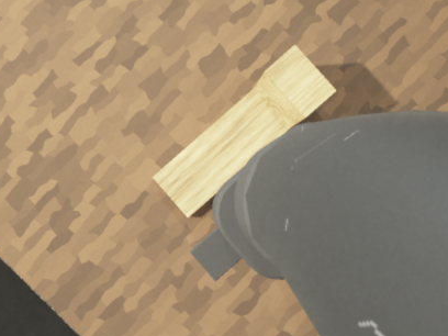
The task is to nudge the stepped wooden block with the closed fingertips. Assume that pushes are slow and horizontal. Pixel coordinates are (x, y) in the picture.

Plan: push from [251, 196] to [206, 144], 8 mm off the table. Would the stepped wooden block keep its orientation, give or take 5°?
No.
